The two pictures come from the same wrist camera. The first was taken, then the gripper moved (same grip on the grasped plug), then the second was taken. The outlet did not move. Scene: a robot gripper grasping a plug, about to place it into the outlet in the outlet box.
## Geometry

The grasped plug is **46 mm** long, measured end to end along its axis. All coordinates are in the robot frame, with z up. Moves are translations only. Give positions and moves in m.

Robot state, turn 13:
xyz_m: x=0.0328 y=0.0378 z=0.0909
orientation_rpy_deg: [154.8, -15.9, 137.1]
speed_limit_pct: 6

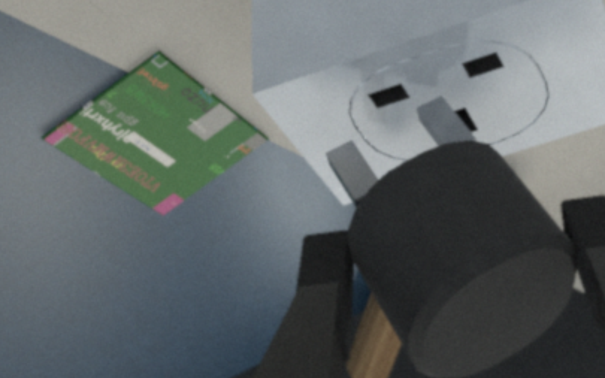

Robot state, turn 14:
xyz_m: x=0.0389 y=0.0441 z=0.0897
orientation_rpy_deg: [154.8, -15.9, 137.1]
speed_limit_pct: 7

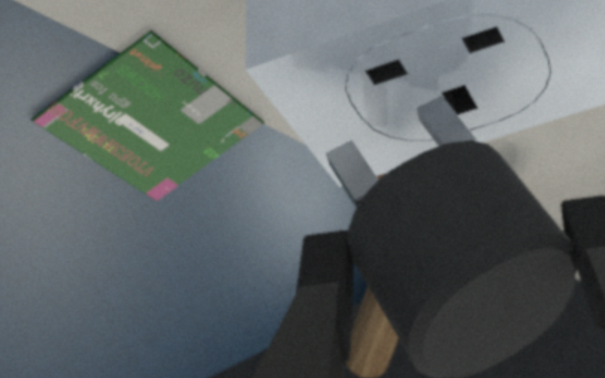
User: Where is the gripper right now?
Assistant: x=0.0389 y=0.0441 z=0.0897
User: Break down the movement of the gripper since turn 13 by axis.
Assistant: x=0.0061 y=0.0063 z=-0.0012
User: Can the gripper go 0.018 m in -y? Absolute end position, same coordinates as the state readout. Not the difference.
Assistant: x=0.0389 y=0.0261 z=0.0897
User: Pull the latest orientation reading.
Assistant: [154.8, -15.9, 137.1]
